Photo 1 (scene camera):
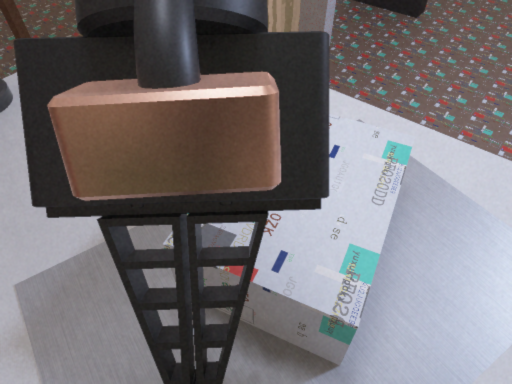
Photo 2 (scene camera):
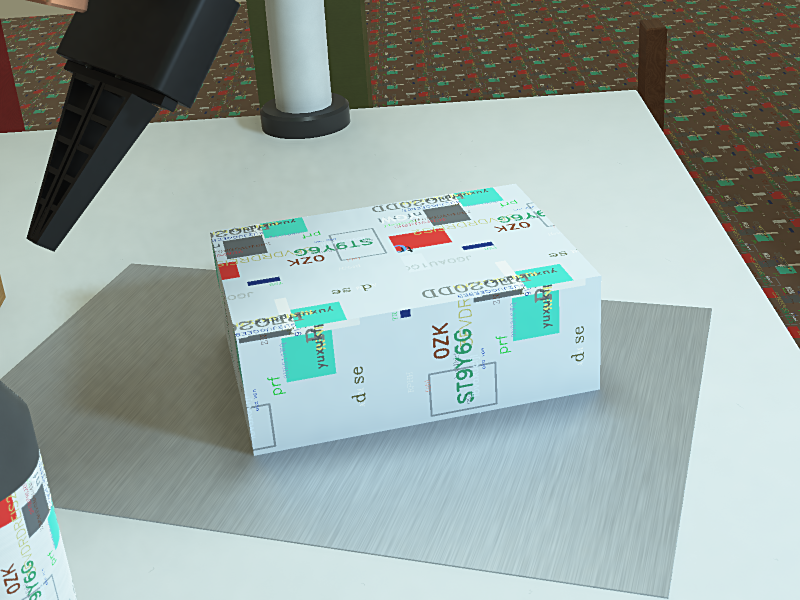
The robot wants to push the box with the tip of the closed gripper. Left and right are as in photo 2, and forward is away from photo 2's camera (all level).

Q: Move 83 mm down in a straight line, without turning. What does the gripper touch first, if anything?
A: Nothing
